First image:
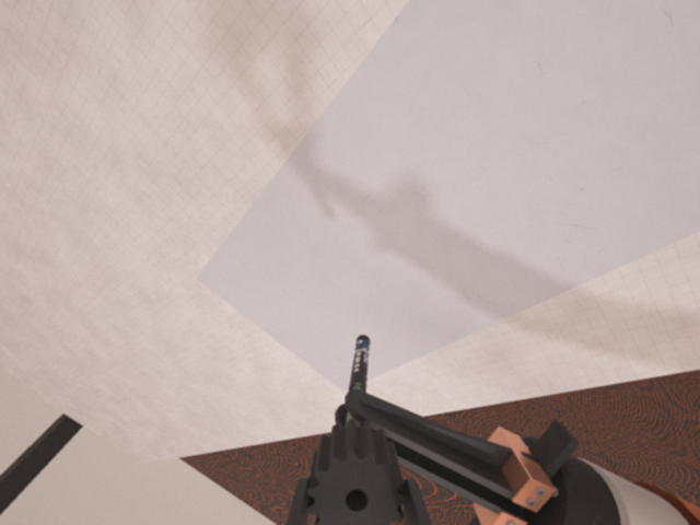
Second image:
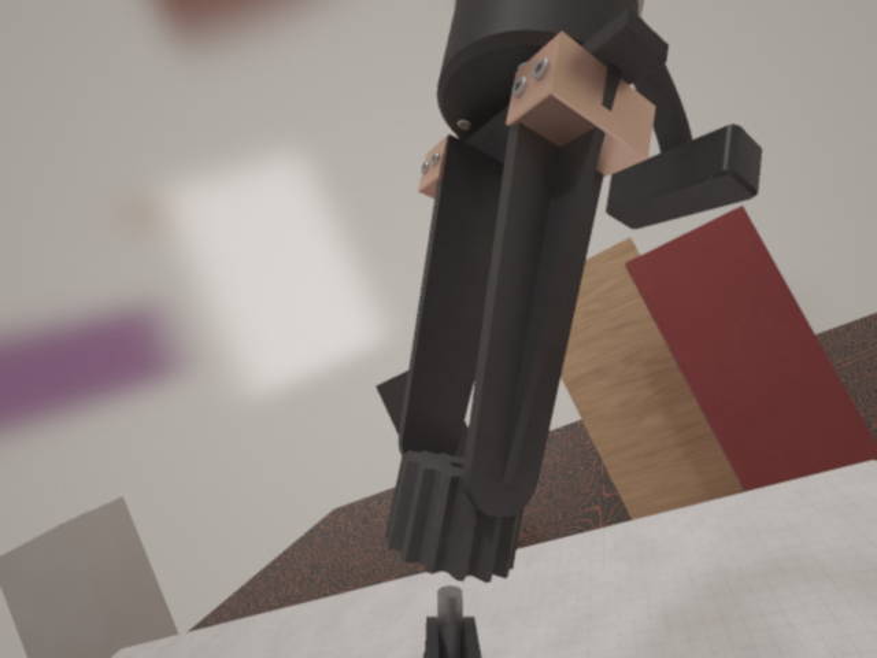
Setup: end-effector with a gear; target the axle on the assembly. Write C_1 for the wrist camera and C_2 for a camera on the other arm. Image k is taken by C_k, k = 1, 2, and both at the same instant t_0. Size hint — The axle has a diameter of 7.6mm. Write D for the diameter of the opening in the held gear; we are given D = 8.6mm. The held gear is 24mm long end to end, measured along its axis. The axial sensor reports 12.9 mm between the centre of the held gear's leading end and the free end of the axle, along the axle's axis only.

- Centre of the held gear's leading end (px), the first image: (355, 460)
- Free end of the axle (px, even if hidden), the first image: (351, 435)
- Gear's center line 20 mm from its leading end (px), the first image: (356, 492)
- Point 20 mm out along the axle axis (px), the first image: (347, 469)
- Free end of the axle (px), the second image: (450, 591)
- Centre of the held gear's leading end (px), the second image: (448, 549)
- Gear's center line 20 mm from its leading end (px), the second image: (461, 480)
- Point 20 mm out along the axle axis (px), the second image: (449, 520)
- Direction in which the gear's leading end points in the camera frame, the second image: [-0.20, 0.97, -0.14]
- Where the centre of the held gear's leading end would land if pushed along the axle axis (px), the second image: (448, 597)
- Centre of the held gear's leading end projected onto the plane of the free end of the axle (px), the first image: (357, 440)
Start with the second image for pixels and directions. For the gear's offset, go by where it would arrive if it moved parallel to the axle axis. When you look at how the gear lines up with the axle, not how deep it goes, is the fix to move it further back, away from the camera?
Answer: Yes
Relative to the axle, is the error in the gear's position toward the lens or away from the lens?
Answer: Toward the lens
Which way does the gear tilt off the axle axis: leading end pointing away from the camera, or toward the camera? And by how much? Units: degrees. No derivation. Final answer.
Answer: Toward, 1°
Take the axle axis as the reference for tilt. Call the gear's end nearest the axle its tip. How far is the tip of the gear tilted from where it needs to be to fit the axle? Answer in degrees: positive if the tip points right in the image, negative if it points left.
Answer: -12°
